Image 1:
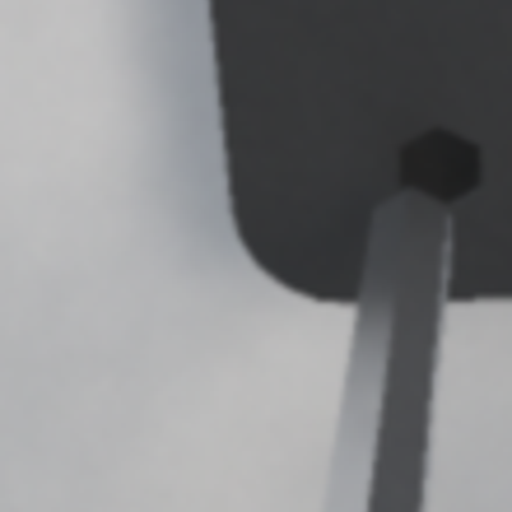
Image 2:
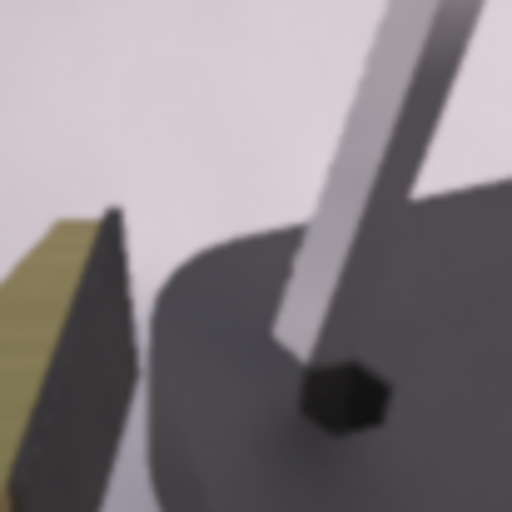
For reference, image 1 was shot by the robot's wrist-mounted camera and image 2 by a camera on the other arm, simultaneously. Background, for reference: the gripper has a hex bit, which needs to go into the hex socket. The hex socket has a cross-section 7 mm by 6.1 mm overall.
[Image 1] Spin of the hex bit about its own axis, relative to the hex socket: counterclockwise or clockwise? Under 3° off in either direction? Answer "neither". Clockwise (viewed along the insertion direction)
neither
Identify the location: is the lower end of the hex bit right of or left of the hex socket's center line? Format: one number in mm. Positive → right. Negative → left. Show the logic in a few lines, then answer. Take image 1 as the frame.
Tip at (412, 225), hex socket at (439, 170)
Gap along the axis ≈ 5.2 mm
Pushed straight in, it lands at (414, 192)
Its miss has a component of 23.9 px left
Scale that way ≈ 12.96 px/mm
Offset = 23.9 / 12.96 = 1.8 mm
Answer: -1.8
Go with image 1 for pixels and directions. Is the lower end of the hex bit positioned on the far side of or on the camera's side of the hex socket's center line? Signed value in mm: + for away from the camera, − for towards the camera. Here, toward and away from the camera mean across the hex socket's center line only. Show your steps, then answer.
Image 1: tip at (412, 225), hex socket at (439, 170)
Image 2: tip at (313, 334), hex socket at (344, 396)
Let g be the gap along the axis, d the offset away from image 1's camera, and s the offset to the right in image 1
s ≈ -1.8 mm
In image 1 it looks 4.3 mm out along the axis: 0.48 g + 0.88 d + 0.01 s = 4.3
In image 2 it looks 4.1 mm out along the axis: 0.62 g - 0.25 d - 0.75 s = 4.1
Solving: g = 5.3 mm, d = 2.0 mm
Answer: 2.0
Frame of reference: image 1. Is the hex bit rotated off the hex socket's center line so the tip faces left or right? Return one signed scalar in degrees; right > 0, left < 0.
1
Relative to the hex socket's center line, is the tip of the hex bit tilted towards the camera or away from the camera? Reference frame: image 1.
away
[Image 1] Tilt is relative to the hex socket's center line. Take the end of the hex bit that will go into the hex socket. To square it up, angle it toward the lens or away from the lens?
Toward the lens
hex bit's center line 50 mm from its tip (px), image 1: (379, 491)
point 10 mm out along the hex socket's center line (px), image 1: (437, 235)
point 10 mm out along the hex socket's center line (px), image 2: (353, 305)
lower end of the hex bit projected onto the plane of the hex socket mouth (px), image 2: (309, 380)
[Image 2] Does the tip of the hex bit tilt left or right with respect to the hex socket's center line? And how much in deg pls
left, 11°
